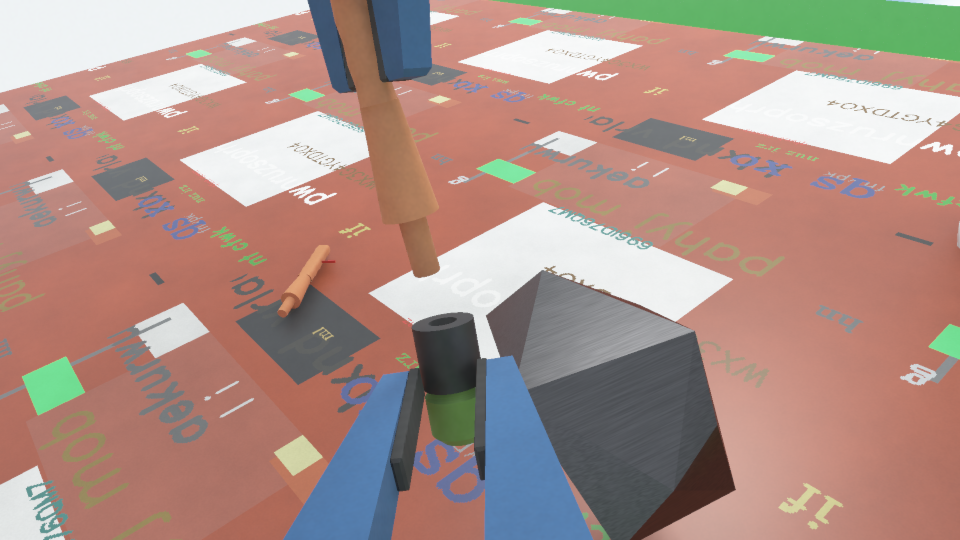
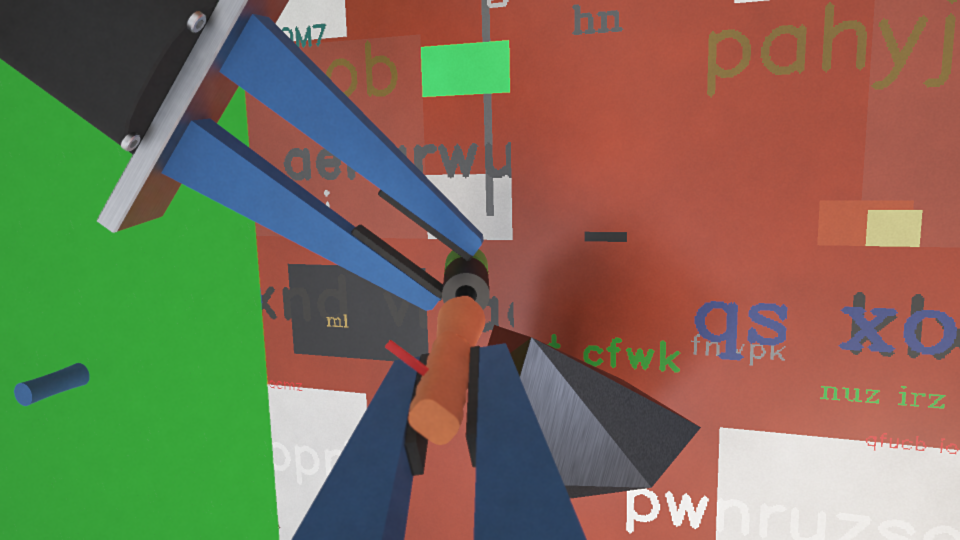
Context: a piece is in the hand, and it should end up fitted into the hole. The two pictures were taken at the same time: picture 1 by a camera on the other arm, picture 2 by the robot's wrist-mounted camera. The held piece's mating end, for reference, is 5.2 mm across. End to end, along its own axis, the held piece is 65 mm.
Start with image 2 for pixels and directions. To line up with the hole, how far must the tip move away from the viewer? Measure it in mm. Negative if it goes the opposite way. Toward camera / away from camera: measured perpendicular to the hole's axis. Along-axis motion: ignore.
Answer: 1.4
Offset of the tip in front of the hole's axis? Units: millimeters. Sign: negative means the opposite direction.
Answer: 1.4
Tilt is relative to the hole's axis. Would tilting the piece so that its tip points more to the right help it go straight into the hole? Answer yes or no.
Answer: no
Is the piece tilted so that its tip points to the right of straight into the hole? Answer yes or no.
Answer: yes
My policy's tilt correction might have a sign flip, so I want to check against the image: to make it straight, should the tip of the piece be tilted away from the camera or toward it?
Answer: The tip should be tilted toward the camera.
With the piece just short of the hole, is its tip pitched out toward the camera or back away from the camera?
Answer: Back away from the camera
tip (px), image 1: (427, 272)
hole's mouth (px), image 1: (442, 321)
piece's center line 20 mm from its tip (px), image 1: (398, 170)
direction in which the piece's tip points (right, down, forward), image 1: [0.24, 0.92, 0.31]
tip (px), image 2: (465, 306)
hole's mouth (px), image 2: (465, 295)
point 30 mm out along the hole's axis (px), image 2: (464, 349)
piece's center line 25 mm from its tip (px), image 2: (456, 338)
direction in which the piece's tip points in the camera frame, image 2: [0.05, -0.22, 0.97]
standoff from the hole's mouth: 10.1 mm
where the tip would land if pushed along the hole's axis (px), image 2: (465, 290)
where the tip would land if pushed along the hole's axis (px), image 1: (436, 323)
